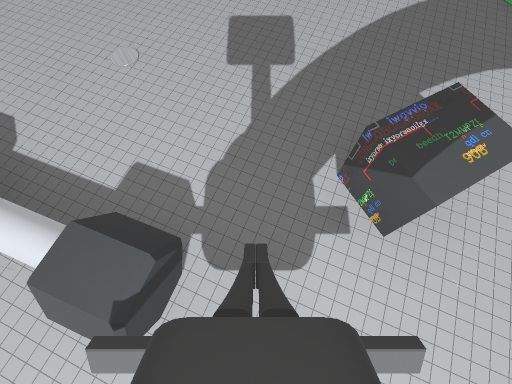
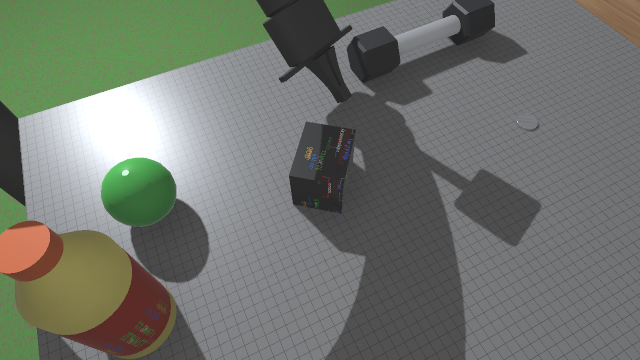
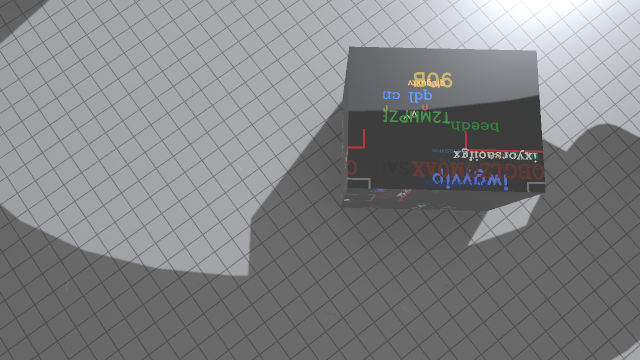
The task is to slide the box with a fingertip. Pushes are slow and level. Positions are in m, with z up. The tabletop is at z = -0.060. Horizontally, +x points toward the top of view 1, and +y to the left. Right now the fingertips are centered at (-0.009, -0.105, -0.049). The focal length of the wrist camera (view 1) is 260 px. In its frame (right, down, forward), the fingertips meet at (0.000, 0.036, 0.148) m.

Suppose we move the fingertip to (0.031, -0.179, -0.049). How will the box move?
It slides along with almost no turn.

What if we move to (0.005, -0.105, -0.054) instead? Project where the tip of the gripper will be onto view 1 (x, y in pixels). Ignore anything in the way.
(255, 234)

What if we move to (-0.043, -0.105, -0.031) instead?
(255, 326)

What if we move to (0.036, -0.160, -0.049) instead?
(342, 185)
